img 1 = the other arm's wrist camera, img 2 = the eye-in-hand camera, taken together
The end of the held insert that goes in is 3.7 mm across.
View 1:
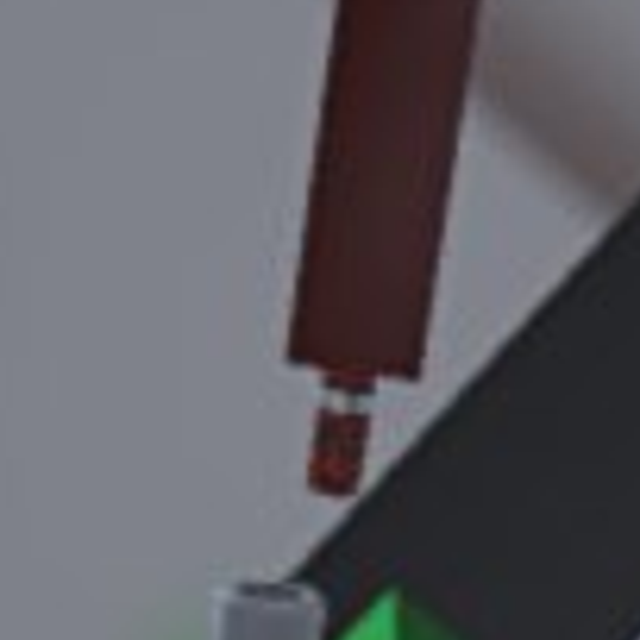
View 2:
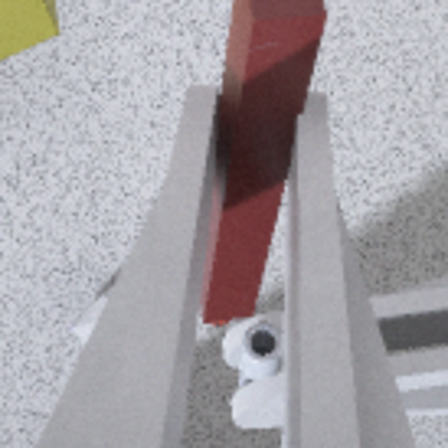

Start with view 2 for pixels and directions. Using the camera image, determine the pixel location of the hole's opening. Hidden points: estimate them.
(263, 342)
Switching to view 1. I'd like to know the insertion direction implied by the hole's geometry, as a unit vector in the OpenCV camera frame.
[-0.09, 0.99, 0.12]
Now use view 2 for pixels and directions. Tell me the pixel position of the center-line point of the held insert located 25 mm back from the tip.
(233, 243)
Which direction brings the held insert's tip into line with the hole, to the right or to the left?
right
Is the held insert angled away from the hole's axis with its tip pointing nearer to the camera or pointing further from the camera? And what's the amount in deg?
4° nearer
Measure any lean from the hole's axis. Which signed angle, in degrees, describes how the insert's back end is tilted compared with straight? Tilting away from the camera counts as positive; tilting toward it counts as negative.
+4°
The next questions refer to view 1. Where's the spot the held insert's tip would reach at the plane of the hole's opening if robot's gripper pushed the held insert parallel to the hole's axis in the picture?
(325, 571)
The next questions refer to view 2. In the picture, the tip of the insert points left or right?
left
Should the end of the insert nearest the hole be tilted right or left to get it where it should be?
right
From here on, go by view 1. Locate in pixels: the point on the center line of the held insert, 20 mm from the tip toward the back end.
(376, 195)
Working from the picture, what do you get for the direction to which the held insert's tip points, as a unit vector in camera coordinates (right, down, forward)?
[-0.15, 0.97, 0.20]
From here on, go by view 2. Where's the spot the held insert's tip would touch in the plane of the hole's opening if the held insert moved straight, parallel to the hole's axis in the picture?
(219, 328)
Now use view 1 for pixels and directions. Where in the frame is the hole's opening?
(270, 591)
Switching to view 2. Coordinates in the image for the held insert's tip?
(219, 316)
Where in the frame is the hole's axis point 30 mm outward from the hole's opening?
(272, 273)
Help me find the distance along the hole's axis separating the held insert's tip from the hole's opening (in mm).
6
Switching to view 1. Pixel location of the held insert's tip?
(332, 489)
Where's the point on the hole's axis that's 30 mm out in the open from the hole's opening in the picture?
(309, 120)
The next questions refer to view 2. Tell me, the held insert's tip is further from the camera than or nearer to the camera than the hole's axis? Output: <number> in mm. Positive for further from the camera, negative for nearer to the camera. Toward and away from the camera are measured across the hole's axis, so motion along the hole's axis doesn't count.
2
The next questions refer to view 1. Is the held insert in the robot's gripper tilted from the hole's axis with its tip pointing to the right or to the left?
left
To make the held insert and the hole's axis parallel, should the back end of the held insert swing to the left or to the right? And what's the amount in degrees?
3° left
